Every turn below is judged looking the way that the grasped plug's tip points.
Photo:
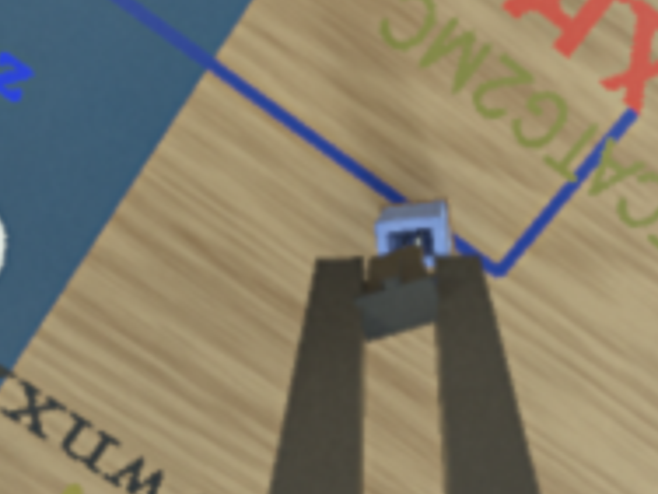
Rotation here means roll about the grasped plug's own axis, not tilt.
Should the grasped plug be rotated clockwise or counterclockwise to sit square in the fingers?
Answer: clockwise
